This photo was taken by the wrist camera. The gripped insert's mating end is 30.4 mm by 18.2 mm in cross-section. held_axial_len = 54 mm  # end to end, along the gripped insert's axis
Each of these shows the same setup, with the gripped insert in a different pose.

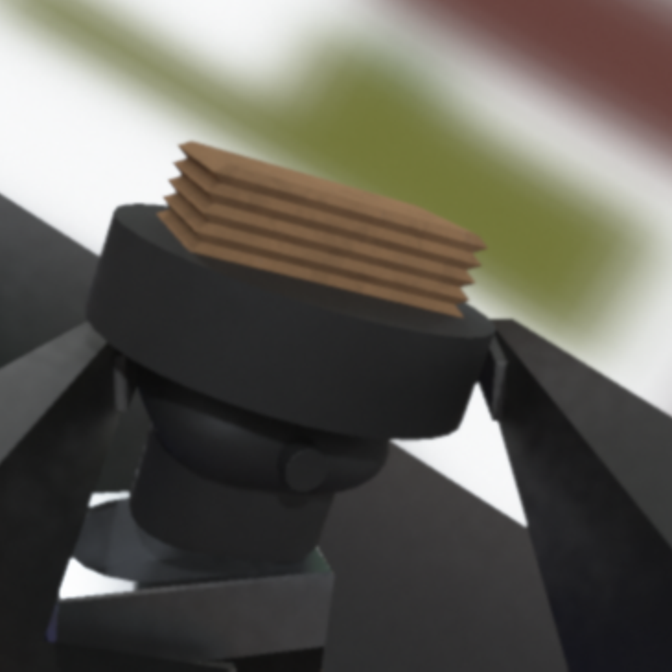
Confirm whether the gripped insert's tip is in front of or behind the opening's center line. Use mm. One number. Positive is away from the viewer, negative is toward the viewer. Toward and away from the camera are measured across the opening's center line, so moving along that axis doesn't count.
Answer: -2.8
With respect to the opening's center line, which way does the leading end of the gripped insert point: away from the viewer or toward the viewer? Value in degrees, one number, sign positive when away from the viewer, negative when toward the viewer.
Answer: -4
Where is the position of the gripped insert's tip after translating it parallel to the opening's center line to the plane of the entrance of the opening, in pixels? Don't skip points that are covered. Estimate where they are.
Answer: [220, 545]
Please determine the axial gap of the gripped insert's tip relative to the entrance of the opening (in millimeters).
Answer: 3.2 mm

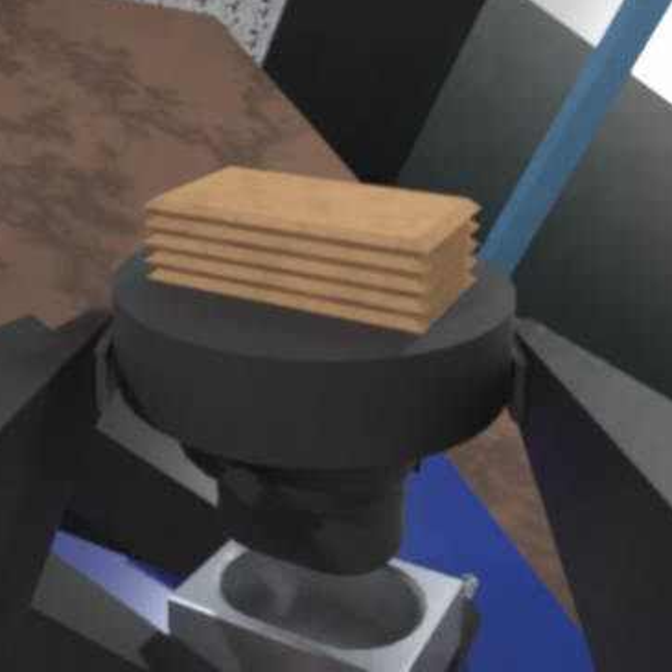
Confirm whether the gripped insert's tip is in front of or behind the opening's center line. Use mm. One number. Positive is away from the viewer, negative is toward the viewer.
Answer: -2.5
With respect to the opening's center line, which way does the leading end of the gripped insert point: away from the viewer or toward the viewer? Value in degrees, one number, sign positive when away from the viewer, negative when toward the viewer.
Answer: 3
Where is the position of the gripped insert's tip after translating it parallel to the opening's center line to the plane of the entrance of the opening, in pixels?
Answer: [307, 597]
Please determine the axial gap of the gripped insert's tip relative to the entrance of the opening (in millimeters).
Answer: 12.2 mm

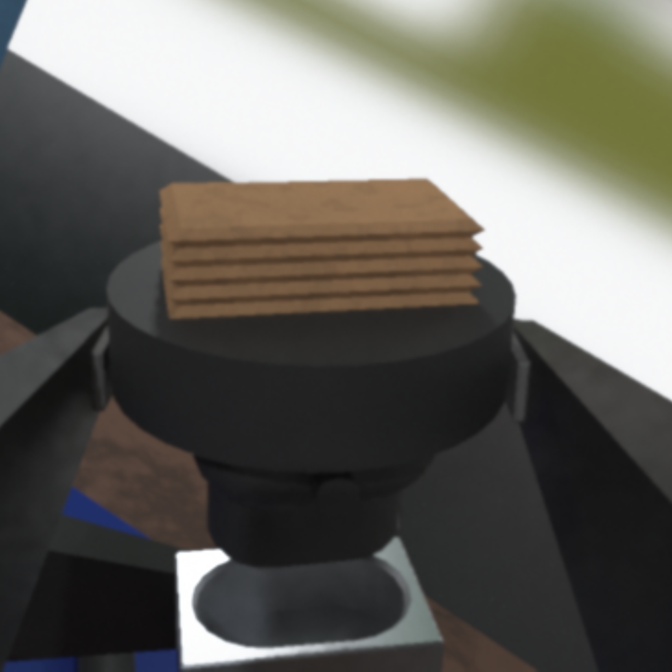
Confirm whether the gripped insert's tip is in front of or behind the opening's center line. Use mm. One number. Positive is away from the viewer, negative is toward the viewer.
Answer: -1.7
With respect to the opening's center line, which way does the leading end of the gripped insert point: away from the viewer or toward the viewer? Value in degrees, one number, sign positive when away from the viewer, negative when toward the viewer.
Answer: 2
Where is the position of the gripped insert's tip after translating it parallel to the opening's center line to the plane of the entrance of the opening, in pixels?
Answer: [302, 601]
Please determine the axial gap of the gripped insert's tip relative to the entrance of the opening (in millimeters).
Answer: 13.4 mm

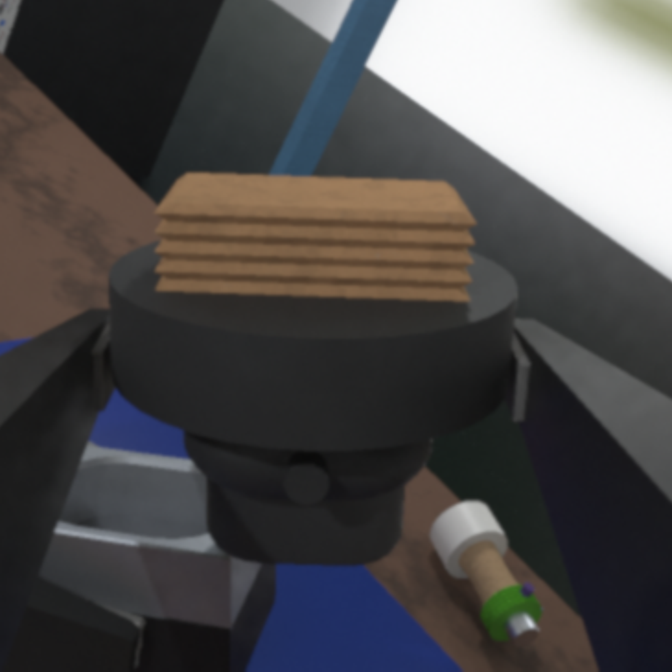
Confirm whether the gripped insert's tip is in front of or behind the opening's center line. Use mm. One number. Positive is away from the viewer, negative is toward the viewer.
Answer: -17.3
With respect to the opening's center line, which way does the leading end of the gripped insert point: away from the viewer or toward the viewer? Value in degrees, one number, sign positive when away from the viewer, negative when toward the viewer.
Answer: 0
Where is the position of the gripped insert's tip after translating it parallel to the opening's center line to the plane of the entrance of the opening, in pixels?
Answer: [303, 548]
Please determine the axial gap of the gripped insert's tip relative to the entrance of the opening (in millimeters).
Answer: 2.7 mm

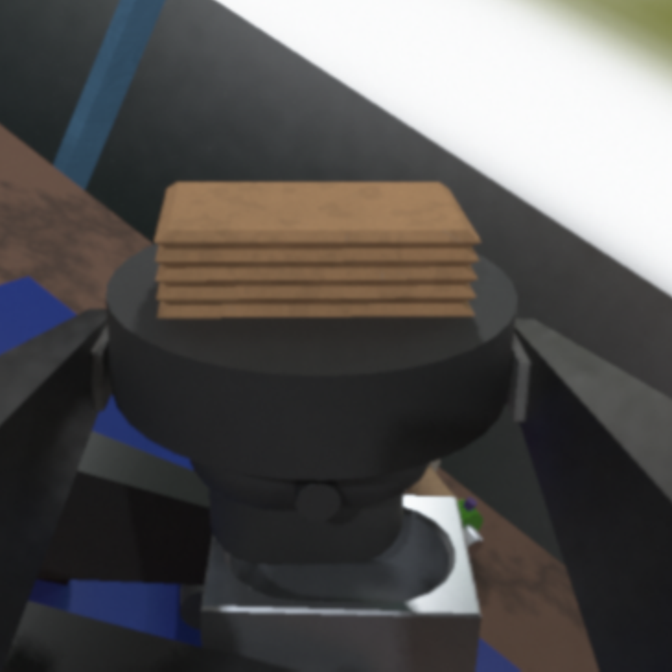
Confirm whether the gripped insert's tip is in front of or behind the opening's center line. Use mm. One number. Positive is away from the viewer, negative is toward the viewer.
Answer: 3.4
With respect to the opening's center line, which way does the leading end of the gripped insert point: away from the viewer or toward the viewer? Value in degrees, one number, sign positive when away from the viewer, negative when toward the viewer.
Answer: 0
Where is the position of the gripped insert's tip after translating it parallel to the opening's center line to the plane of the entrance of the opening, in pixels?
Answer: [306, 532]
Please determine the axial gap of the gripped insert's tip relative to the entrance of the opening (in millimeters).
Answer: 0.9 mm

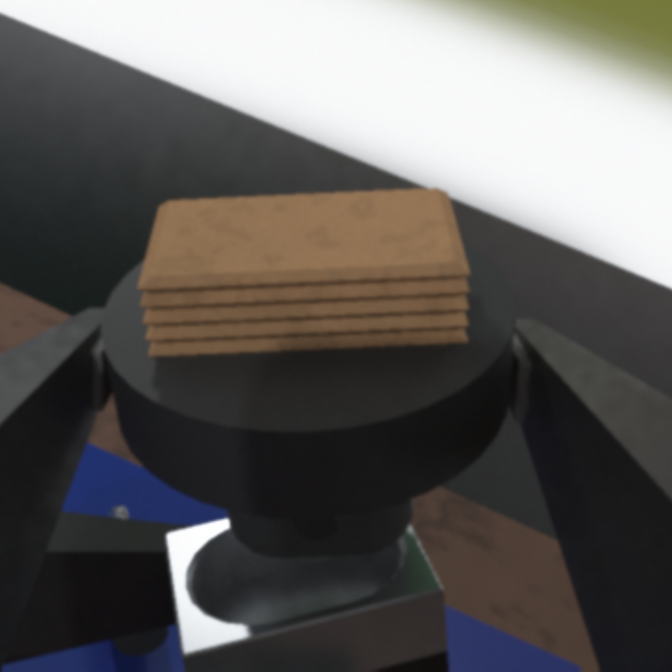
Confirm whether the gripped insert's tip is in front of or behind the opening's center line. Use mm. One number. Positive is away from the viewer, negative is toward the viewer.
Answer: 4.5
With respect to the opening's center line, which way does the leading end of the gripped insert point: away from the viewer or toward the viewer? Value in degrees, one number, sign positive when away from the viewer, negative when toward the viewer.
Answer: 8
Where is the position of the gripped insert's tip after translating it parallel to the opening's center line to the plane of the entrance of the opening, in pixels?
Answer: [323, 535]
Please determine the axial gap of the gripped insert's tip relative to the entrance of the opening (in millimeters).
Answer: 4.2 mm

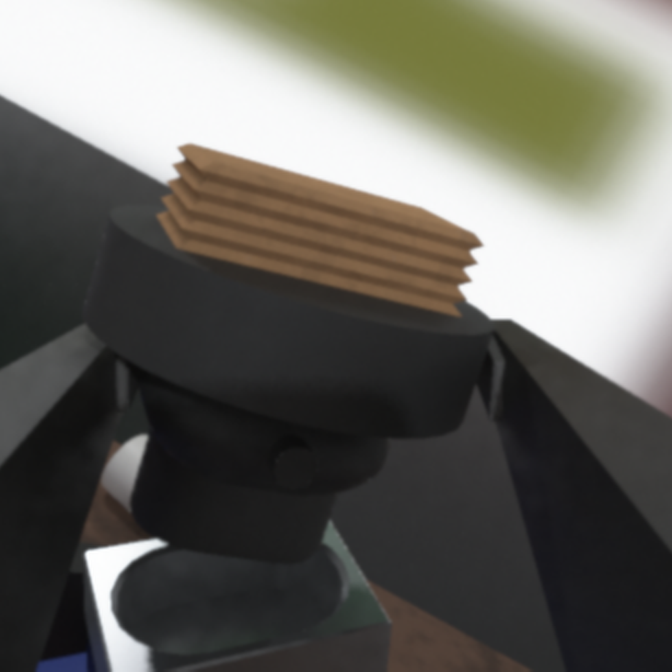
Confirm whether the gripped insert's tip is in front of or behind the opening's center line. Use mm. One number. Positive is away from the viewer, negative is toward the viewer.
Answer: 4.6
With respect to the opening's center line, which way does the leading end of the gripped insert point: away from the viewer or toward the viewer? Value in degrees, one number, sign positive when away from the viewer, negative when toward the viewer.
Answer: -11
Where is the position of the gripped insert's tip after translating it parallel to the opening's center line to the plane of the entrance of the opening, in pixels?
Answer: [223, 564]
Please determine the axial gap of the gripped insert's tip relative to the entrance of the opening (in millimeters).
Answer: 6.7 mm

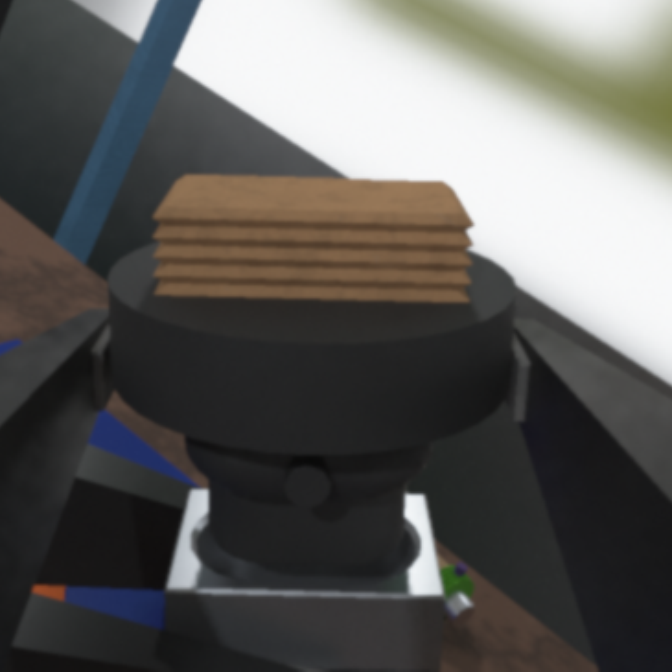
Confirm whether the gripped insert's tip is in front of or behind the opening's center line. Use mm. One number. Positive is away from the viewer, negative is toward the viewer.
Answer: 0.0
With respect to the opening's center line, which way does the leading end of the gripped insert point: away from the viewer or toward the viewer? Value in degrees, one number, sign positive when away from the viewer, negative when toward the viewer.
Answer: 0
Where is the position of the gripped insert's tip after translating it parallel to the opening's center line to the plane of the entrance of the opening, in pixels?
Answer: [306, 537]
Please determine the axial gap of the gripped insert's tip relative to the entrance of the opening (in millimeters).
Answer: 1.0 mm
